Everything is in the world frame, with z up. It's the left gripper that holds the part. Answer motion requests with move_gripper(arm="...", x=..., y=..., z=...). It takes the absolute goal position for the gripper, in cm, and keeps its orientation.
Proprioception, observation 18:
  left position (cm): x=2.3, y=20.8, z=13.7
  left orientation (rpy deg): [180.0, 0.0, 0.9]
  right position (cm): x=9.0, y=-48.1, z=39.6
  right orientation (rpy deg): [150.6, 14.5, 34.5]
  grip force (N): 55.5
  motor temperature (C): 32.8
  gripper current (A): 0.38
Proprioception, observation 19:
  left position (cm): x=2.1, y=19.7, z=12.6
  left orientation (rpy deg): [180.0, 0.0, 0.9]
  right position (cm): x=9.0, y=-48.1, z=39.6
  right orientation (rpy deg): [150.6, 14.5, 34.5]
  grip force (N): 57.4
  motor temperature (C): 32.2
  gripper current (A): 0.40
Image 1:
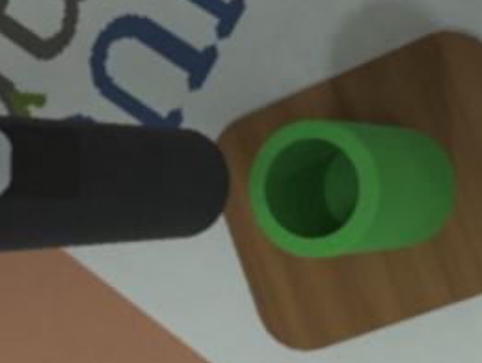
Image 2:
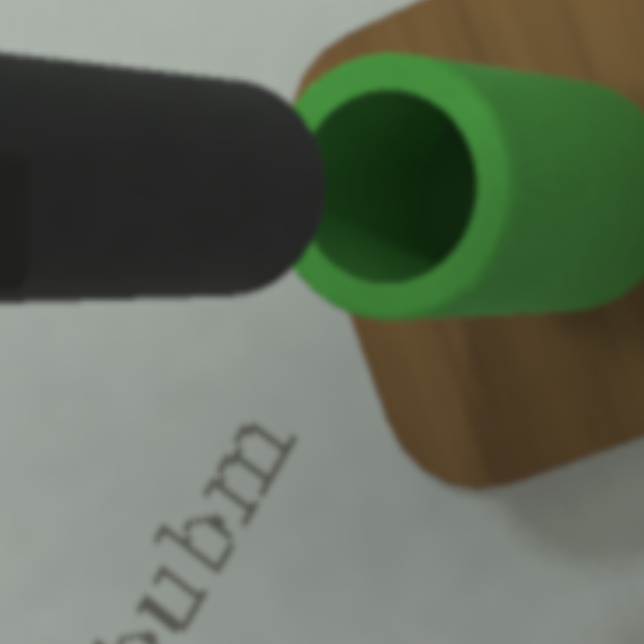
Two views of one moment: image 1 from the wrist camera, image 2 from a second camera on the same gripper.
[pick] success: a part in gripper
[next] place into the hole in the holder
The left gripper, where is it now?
x=2.1, y=19.7, z=12.6
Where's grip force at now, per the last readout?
57.4 N
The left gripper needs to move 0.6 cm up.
move_gripper(arm="left", x=2.1, y=19.7, z=13.2)
